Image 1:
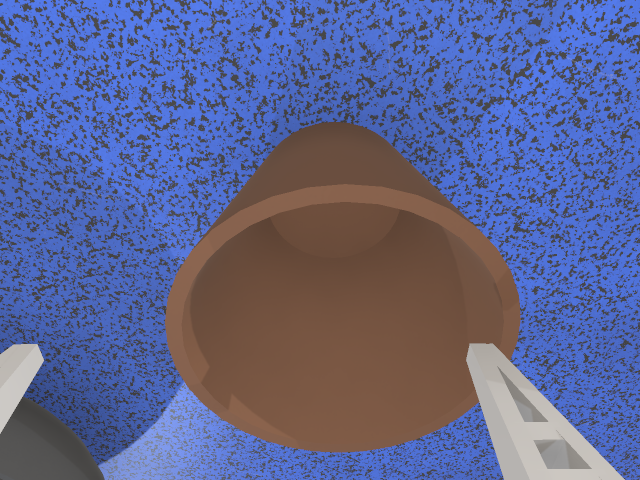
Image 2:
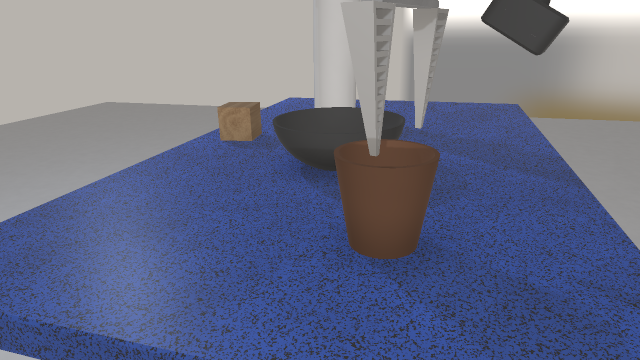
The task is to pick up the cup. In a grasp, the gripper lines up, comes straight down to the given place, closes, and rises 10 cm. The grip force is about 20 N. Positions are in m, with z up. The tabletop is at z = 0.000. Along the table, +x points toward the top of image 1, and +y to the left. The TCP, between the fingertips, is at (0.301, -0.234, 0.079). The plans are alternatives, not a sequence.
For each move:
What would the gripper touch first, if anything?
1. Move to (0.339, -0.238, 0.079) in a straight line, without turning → Nothing
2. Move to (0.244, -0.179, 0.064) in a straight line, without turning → The cup
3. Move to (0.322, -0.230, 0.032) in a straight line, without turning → The cup
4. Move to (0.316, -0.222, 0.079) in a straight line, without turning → Nothing
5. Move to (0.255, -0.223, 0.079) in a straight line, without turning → Nothing
